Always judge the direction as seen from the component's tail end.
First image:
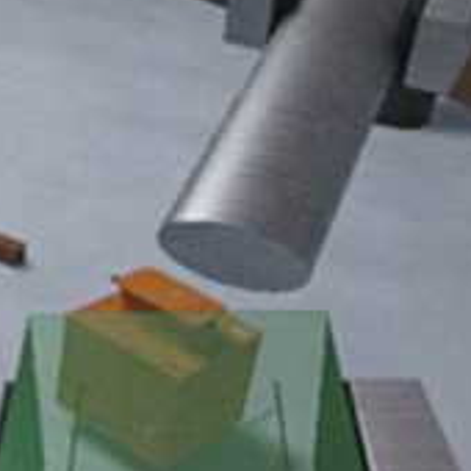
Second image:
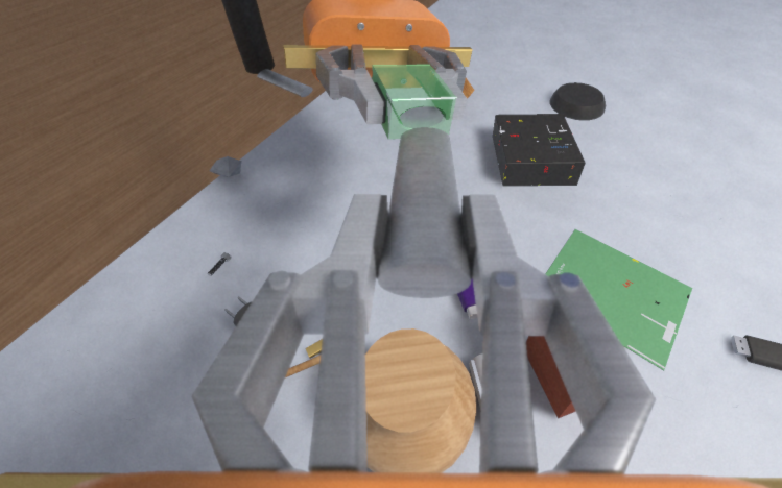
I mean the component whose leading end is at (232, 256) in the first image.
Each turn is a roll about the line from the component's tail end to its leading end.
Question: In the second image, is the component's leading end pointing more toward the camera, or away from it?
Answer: Away
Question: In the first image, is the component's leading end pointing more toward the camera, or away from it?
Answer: Toward
